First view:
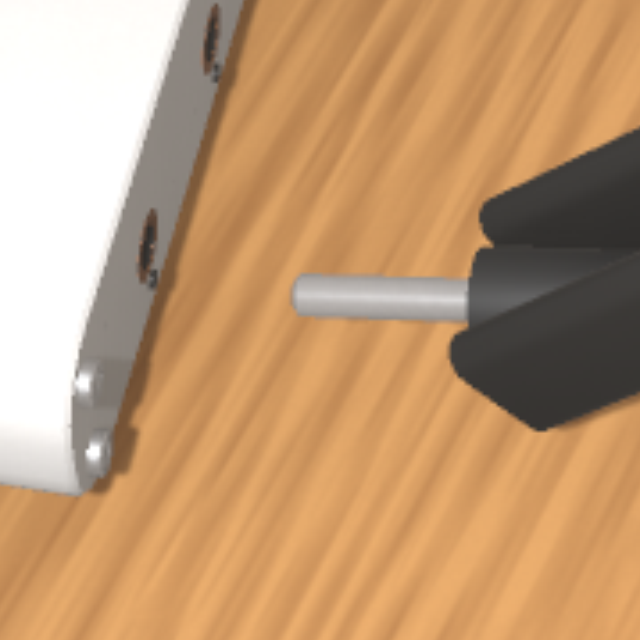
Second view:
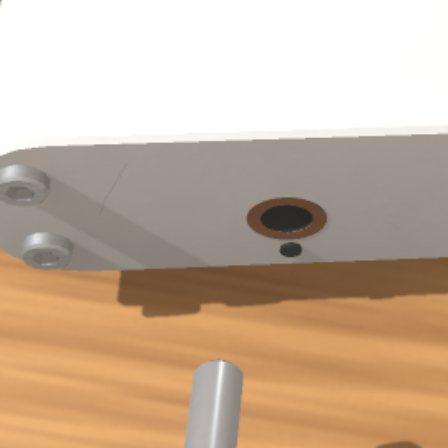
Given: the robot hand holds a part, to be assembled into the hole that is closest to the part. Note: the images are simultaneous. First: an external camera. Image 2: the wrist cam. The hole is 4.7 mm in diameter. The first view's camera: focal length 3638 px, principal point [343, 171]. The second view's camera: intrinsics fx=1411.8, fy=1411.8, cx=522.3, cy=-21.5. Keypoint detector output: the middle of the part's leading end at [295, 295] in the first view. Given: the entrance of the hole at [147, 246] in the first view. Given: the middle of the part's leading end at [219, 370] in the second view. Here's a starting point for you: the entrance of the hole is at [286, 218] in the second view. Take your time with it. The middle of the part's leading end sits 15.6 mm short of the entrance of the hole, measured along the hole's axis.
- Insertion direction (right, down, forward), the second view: [-0.08, -0.75, 0.65]
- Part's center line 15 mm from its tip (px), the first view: [450, 299]
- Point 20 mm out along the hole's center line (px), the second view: [278, 432]
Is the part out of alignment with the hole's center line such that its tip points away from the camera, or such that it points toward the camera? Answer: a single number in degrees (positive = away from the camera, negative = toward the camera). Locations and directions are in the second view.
+12
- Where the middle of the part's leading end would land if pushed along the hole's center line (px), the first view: [133, 270]
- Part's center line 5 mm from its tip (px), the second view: [213, 422]
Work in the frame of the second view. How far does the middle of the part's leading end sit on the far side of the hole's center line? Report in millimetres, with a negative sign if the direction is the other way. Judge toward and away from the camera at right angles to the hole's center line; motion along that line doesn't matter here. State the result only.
-1.9
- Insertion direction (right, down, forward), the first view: [-0.98, -0.14, 0.16]
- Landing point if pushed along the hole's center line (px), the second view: [230, 206]
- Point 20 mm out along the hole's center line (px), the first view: [353, 277]
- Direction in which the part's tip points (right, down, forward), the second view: [-0.08, -0.61, 0.79]
